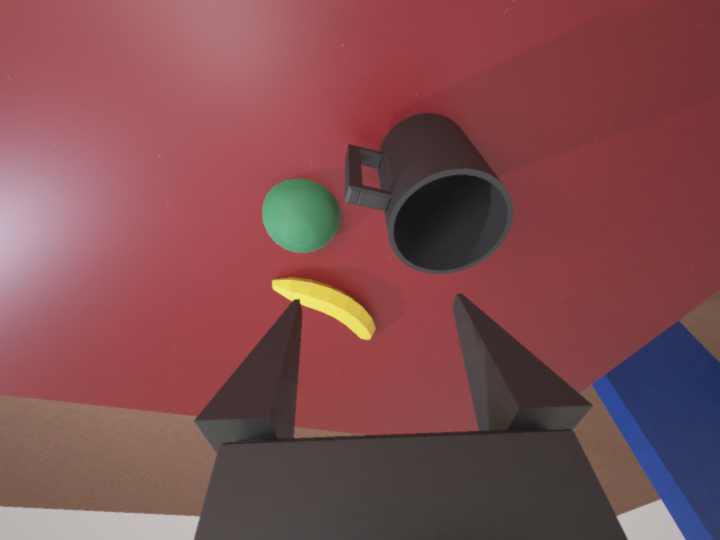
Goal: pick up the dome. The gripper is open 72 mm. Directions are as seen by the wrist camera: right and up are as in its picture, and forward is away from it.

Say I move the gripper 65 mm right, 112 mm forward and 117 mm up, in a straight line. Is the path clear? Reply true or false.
false
